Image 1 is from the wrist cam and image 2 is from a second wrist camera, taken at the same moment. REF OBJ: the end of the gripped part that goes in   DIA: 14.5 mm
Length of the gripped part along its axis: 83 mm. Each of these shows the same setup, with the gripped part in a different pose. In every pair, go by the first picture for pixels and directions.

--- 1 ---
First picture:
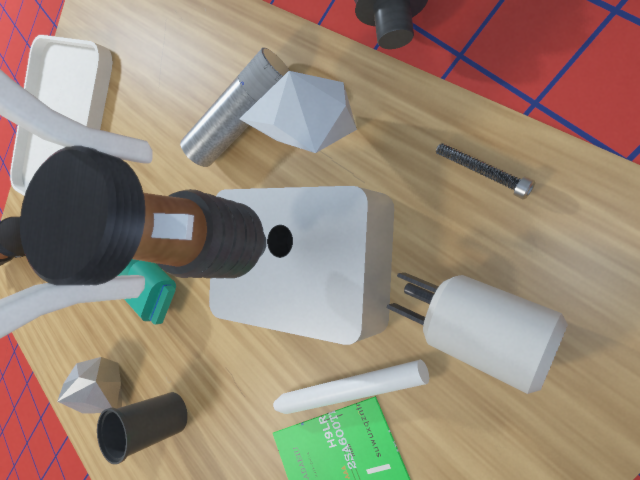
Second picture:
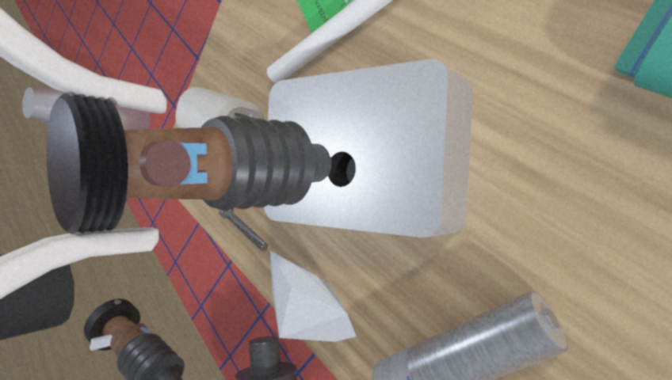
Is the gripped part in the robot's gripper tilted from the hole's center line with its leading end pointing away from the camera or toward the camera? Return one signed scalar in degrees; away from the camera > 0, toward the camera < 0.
10

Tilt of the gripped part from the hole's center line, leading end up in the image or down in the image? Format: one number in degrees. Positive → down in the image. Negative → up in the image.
4

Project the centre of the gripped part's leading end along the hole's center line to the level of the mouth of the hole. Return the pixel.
(277, 243)

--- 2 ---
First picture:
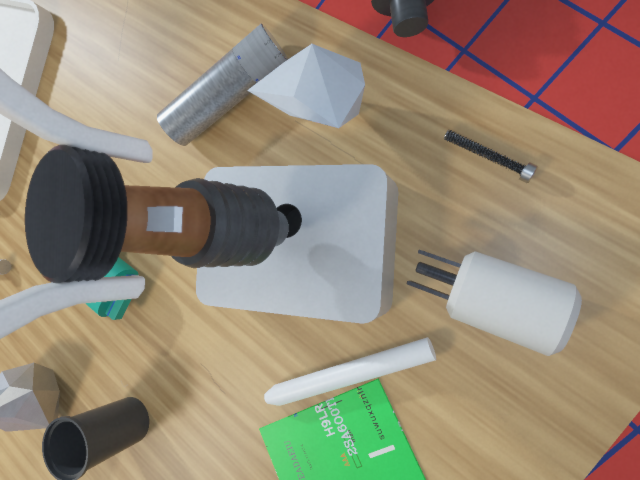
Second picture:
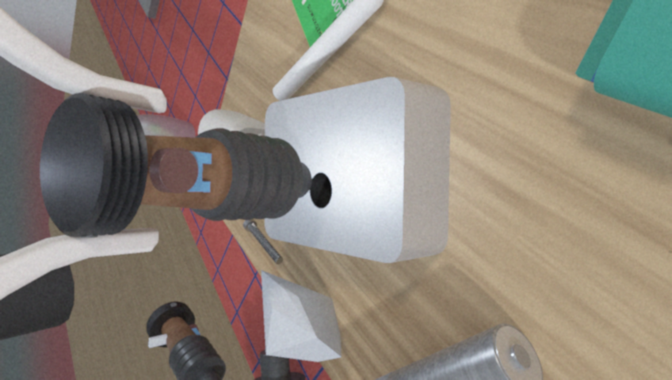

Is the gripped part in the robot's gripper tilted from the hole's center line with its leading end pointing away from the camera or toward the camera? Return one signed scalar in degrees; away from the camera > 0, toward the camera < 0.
-14

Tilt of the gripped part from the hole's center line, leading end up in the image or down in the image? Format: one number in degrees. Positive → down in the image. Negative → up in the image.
-5

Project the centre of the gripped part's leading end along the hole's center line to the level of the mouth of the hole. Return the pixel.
(286, 230)
